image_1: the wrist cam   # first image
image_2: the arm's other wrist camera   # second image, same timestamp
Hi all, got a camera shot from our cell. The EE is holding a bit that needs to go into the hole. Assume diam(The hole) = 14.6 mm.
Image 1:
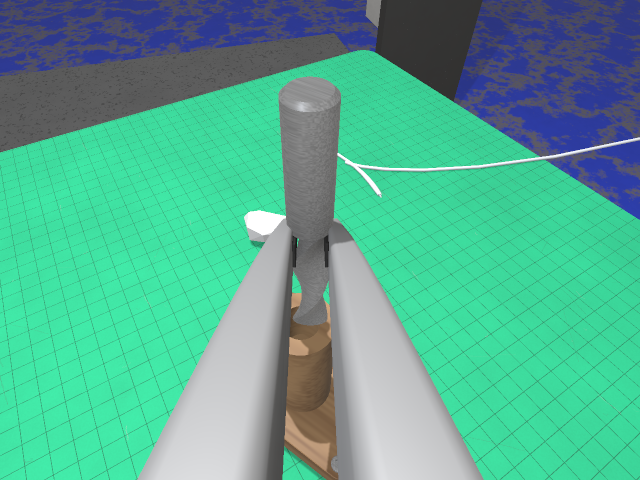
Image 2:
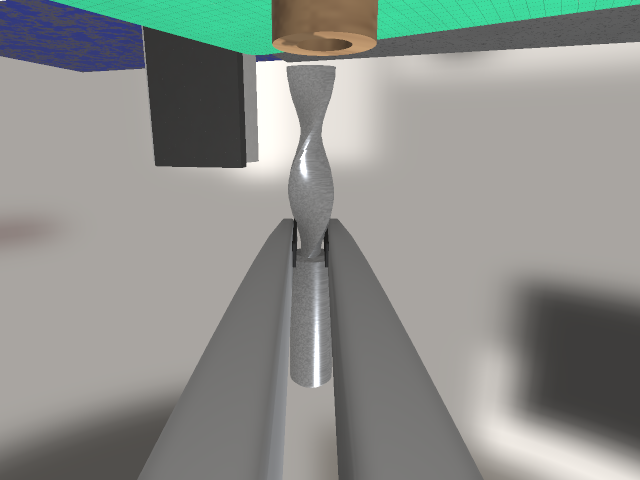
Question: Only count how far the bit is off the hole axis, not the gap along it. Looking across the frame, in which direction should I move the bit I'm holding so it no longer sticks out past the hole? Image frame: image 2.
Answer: To the right.
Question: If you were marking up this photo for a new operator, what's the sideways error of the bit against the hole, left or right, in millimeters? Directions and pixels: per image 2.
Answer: Left, 3.4 mm
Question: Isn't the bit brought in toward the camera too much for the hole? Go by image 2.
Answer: Yes
